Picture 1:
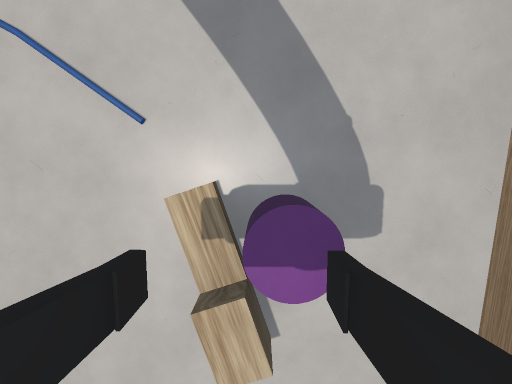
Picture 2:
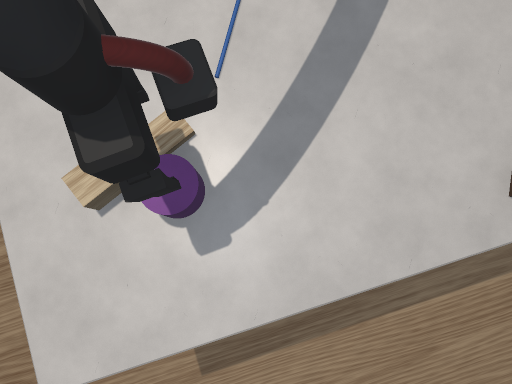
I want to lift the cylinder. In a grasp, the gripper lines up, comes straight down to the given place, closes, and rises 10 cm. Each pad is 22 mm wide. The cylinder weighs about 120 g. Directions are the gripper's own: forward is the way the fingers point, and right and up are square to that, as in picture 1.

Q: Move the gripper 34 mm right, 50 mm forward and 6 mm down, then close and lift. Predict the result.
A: It's held firmly, and lifts cleanly.

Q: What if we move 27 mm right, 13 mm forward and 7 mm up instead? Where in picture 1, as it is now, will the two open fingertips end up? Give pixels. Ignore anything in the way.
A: (215, 249) and (378, 249)

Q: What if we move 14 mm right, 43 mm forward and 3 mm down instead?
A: (202, 248) and (331, 248)

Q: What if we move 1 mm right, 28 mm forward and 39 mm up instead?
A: (169, 180) and (316, 180)

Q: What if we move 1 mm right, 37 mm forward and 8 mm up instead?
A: (176, 233) and (310, 233)
